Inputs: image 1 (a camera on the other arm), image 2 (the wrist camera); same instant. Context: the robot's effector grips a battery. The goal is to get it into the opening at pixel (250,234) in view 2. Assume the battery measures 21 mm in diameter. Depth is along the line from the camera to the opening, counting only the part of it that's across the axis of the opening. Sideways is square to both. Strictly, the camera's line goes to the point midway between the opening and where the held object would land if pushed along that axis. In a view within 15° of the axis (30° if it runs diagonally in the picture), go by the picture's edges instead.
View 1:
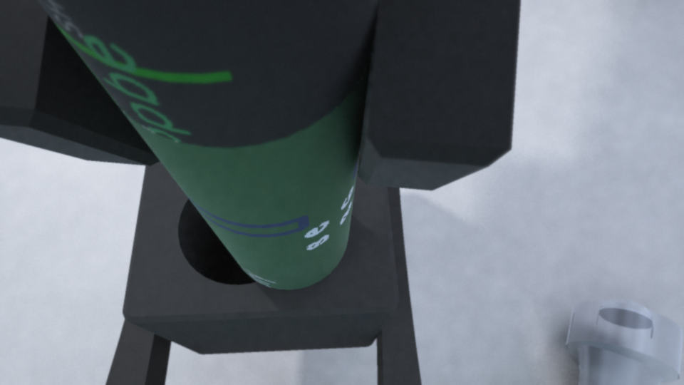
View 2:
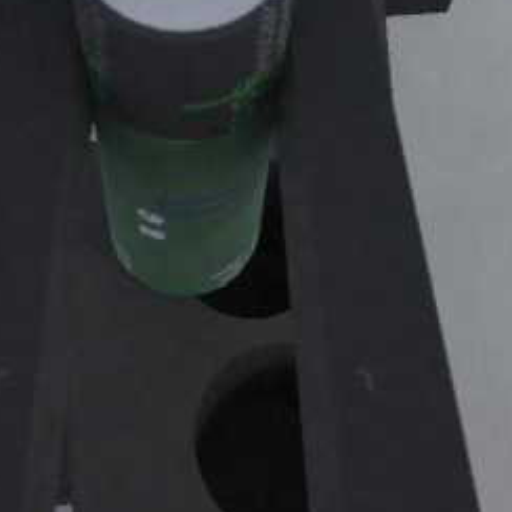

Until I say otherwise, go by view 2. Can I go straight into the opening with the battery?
Not yet. Swing the battery's rear end 3 degrees towards the camera, pivoting on its tip. Shift the battery 9.3 mm right. Then guide it straight in.
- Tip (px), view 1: (290, 231)
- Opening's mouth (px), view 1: (241, 222)
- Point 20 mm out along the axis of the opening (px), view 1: (217, 169)
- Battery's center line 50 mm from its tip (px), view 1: (236, 26)
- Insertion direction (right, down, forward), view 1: [-0.01, 0.44, 0.90]
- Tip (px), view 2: (184, 221)
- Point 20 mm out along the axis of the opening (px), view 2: (257, 186)
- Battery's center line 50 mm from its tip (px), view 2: (183, 47)
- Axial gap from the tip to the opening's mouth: 1.5 mm
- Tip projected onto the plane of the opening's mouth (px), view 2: (184, 224)
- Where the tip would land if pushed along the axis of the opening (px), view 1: (290, 234)
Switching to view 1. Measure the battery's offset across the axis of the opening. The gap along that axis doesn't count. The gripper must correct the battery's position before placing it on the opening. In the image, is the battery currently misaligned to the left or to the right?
To the right
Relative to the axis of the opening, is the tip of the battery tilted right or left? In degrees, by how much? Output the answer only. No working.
Right, 1 degree
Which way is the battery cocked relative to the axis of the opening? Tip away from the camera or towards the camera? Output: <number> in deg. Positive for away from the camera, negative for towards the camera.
+3
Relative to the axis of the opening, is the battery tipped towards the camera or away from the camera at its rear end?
Towards
